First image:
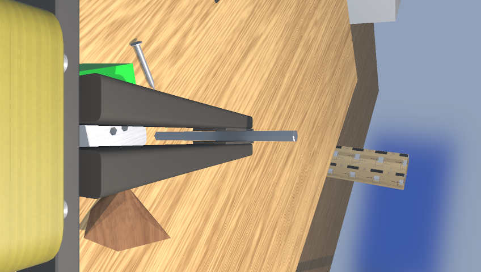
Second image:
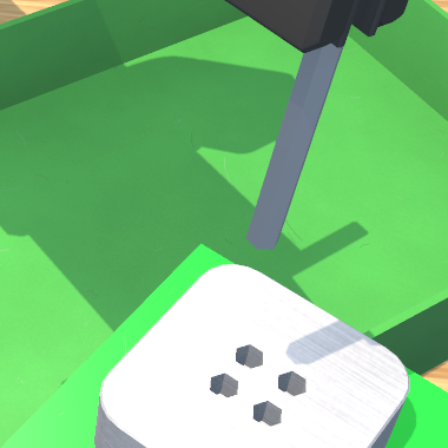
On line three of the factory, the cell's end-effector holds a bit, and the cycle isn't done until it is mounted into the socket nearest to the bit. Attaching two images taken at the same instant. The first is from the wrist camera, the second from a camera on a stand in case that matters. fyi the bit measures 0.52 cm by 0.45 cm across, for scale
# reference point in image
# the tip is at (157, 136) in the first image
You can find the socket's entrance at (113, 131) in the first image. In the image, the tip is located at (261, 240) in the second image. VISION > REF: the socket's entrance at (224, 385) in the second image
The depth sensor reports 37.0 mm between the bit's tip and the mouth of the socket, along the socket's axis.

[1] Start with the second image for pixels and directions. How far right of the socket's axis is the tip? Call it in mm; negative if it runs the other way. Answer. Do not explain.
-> 0
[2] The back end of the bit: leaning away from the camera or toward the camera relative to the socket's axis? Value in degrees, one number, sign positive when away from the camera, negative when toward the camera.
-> 5
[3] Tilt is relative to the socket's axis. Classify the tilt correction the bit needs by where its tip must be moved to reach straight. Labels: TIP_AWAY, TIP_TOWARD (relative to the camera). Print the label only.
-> TIP_AWAY
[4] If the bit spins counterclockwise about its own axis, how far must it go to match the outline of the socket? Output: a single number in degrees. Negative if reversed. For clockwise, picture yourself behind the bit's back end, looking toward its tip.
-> 17
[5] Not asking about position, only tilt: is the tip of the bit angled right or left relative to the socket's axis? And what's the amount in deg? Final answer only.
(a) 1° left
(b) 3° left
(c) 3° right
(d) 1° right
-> b
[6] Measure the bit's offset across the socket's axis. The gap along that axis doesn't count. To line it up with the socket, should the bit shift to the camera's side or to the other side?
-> the camera's side
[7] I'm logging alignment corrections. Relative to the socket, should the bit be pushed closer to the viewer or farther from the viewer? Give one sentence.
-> It should be pushed closer to the viewer.
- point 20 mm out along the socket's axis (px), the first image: (136, 134)
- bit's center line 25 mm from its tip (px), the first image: (192, 136)
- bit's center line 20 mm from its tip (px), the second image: (294, 140)
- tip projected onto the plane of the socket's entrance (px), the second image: (227, 381)
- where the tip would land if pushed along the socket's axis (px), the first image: (112, 129)
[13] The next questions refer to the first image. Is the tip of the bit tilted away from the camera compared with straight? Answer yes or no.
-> yes
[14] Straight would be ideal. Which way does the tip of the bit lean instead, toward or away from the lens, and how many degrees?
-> Away from the lens, 2°
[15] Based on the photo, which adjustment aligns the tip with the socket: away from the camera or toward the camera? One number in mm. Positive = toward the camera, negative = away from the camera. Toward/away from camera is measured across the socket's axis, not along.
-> -1
